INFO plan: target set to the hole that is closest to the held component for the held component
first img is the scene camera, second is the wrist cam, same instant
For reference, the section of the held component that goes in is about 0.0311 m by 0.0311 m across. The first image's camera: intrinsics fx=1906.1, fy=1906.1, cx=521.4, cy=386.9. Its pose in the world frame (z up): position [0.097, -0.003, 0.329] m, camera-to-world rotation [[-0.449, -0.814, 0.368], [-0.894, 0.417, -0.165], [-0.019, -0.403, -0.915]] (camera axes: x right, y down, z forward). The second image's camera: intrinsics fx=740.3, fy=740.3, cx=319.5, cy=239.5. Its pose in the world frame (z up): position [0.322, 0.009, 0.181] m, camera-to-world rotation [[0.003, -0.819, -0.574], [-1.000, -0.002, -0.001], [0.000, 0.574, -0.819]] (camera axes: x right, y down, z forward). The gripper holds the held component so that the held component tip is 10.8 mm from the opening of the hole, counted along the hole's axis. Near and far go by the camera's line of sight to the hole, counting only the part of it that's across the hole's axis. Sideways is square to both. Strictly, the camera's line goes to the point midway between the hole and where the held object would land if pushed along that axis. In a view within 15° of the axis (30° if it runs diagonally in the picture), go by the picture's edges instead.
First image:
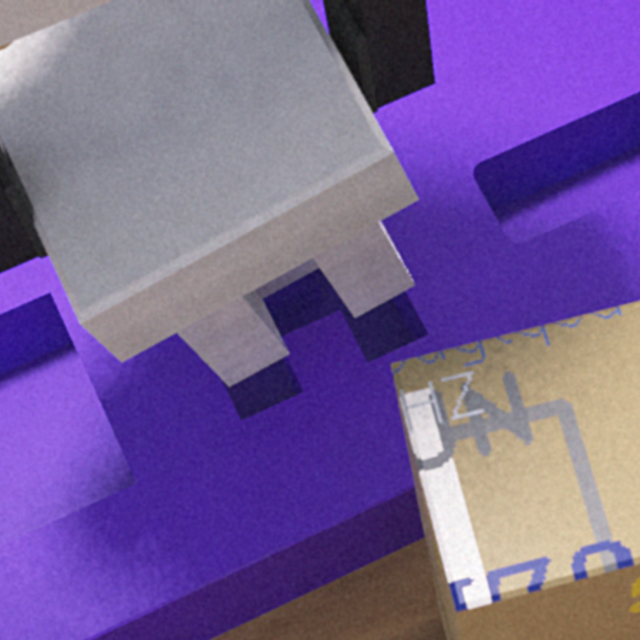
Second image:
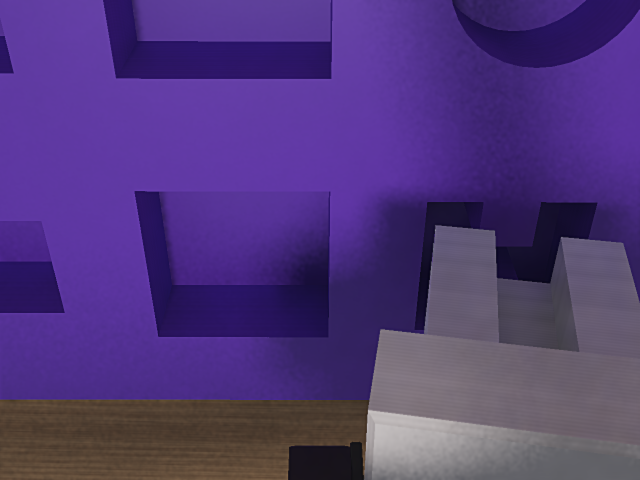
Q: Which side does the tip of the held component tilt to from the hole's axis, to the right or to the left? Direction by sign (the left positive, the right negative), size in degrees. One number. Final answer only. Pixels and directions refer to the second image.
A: -9
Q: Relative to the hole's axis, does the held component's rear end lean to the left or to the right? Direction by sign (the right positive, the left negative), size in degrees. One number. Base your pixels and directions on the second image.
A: -9
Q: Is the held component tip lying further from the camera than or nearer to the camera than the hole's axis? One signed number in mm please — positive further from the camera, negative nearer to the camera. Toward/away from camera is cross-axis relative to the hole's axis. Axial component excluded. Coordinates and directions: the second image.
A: -1.3
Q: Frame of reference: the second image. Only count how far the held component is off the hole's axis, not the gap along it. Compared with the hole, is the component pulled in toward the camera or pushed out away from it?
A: Pulled in
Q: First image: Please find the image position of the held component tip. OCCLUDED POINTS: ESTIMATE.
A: (281, 255)
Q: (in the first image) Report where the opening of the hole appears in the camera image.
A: (294, 295)
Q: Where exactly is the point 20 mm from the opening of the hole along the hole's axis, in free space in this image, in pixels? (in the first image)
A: (276, 233)
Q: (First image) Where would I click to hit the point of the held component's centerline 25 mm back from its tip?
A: (230, 185)
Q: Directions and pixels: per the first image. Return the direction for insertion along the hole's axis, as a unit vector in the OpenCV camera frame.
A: [0.02, 0.40, 0.91]
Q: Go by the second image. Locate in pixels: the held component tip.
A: (513, 299)
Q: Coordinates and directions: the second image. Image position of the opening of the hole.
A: (500, 270)
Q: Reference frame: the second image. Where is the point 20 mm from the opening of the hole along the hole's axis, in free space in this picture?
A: (523, 339)
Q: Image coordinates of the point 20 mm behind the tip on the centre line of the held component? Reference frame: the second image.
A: (518, 378)
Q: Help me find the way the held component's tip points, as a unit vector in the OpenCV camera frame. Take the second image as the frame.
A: [0.17, -0.57, 0.80]
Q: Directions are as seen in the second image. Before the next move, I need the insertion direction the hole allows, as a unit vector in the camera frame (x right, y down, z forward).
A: [0.00, -0.57, 0.82]
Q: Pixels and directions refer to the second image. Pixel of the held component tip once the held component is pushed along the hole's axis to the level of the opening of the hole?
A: (501, 264)
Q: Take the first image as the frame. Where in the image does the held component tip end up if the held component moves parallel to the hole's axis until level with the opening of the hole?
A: (291, 287)
